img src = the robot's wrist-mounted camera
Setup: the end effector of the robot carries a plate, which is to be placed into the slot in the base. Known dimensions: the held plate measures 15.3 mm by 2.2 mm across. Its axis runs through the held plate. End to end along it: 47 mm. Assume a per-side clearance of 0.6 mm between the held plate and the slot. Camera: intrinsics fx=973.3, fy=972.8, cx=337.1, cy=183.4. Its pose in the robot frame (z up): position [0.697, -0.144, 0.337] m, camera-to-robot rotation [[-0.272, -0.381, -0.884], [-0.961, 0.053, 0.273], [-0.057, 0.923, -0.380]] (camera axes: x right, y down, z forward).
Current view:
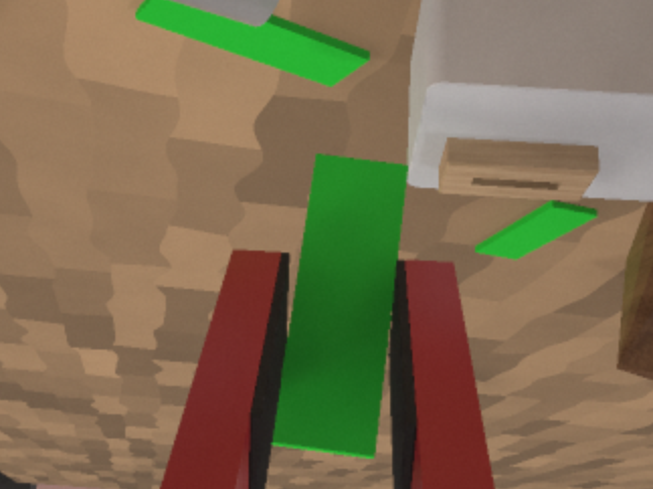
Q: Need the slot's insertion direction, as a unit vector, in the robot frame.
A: [0.00, 0.00, -1.00]

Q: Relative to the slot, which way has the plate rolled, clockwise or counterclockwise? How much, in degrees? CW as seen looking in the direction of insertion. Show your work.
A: Across its tip, its midline runs from (316, 155) to (408, 167)
Matched to the slot, that would run from (316, 155) to (408, 167)
So it's rolled about 0°
Final answer: 0°

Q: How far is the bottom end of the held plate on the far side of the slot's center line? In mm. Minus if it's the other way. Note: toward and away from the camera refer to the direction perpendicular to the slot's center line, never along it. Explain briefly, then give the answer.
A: Tip at (362, 161), slot at (515, 183)
Gap along the axis ≈ 7.1 mm
Pushed straight in, it lands at (364, 122)
Its miss has a component of 59.0 px toward the camera
Scale that way ≈ 2.3 px/mm
Offset = 59.0 / 2.3 = 25.7 mm
Final answer: -25.7

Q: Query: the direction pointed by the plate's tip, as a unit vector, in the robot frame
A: [-0.02, -0.07, -1.00]

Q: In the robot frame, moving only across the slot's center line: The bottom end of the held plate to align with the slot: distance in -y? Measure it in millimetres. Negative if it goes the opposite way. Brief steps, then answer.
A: Move right ≈ 27.0 mm, along [-0.18, -0.98, 0.00]
Move away from the camera ≈ 25.6 mm, along [-0.98, 0.18, 0.00]
y: 27.0 × -0.98 + 25.6 × 0.18 = -21.9 mm
Final answer: 21.9

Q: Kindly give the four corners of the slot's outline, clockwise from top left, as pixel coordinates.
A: (473, 177), (561, 183), (557, 189), (470, 184)

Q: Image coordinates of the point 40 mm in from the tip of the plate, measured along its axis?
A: (329, 403)

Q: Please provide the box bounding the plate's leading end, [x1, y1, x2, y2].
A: [316, 152, 408, 169]

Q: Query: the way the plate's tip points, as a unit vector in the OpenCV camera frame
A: [0.13, -0.92, 0.38]

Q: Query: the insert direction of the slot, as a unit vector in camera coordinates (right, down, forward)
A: [0.06, -0.92, 0.38]
